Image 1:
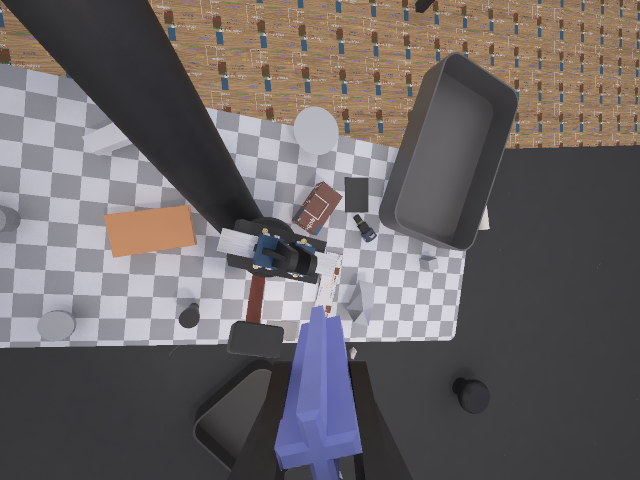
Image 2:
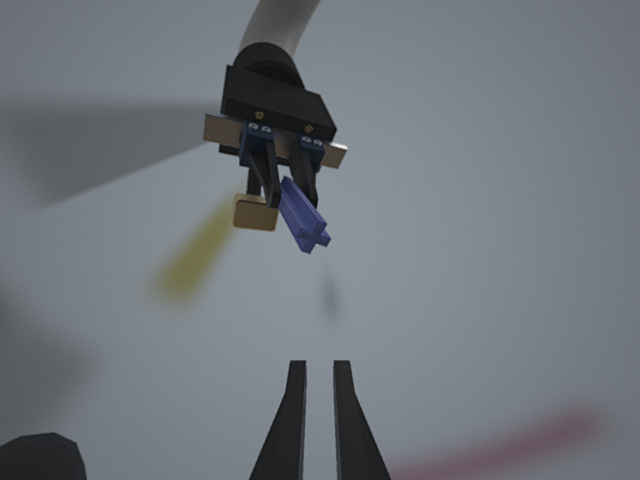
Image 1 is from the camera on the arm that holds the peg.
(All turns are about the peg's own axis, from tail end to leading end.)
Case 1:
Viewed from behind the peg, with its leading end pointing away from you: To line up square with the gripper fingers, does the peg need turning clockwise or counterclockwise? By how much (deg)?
14 degrees clockwise
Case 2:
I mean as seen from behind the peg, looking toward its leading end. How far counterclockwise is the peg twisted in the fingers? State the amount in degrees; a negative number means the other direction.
14
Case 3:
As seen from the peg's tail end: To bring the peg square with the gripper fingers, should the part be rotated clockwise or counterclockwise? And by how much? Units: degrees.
14 degrees clockwise
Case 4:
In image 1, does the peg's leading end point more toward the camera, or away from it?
Away
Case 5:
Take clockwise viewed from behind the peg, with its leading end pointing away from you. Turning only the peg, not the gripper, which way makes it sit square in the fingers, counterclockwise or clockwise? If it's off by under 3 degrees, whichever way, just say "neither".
Clockwise
